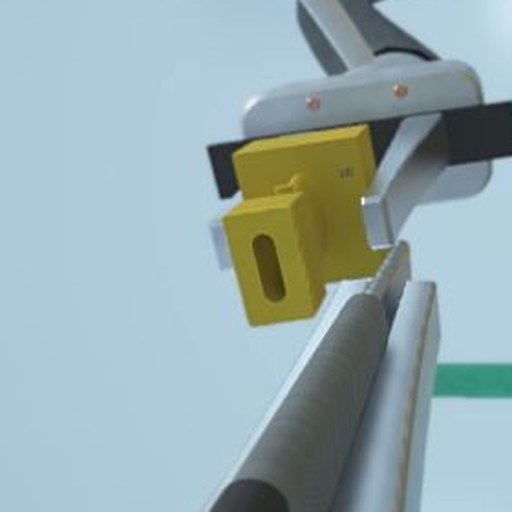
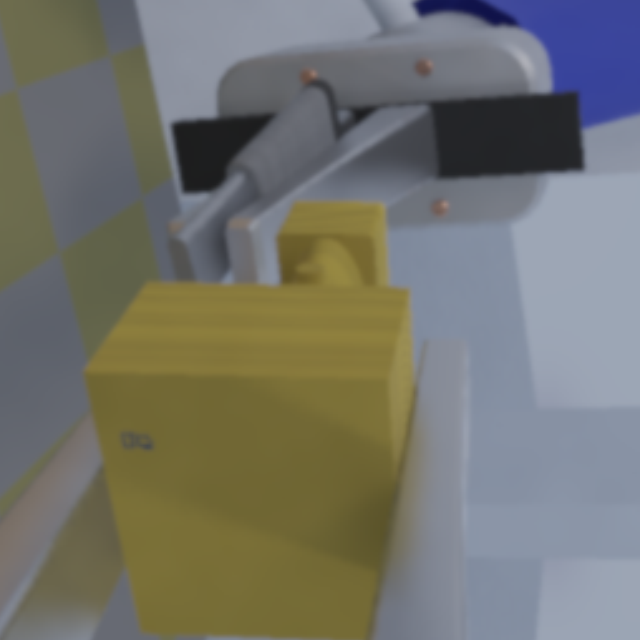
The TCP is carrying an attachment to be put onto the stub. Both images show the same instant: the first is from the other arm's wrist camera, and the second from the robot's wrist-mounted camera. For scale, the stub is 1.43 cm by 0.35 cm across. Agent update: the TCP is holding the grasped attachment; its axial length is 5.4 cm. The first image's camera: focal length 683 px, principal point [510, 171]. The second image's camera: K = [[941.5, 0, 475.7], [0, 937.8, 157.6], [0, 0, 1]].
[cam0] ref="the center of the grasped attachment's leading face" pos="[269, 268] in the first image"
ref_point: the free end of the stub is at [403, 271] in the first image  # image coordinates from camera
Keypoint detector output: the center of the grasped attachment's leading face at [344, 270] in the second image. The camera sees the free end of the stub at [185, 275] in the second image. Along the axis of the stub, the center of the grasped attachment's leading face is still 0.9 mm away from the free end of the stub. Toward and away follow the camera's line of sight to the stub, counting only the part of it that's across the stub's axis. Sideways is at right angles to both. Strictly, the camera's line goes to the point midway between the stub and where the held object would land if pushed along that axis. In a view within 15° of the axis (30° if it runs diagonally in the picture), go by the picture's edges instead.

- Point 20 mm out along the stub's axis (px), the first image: [420, 237]
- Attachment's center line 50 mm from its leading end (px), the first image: [322, 201]
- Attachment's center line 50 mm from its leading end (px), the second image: [263, 493]
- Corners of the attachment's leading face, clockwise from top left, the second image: [292, 199], [385, 200], [393, 336], [306, 334]
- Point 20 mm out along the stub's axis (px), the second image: [127, 342]
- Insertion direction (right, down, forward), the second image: [0.16, -0.40, 0.91]
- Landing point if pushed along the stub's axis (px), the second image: [345, 267]
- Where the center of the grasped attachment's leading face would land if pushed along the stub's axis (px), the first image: [267, 270]
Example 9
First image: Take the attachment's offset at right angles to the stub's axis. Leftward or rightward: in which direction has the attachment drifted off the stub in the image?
Leftward
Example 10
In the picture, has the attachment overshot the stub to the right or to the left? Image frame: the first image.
It has overshot to the left.
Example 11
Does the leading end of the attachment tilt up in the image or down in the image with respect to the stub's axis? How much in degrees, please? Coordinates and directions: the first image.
Up, 1 deg
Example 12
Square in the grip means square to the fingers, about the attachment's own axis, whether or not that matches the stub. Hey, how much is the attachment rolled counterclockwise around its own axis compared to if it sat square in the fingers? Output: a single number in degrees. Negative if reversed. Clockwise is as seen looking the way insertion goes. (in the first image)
0
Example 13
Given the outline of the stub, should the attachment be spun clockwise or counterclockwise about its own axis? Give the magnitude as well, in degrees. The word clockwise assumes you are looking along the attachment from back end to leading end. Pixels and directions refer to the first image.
Counterclockwise, 7 deg
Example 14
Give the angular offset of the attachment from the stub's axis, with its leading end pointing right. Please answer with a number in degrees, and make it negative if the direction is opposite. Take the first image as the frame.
+6
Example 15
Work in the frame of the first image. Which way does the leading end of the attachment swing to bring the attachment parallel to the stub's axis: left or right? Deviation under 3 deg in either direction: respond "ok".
Left
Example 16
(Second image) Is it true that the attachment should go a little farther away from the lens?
Yes
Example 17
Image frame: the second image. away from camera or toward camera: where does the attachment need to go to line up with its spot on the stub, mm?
away from camera, 19.6 mm
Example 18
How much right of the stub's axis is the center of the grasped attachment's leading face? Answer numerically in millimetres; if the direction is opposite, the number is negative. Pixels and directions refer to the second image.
+20.9
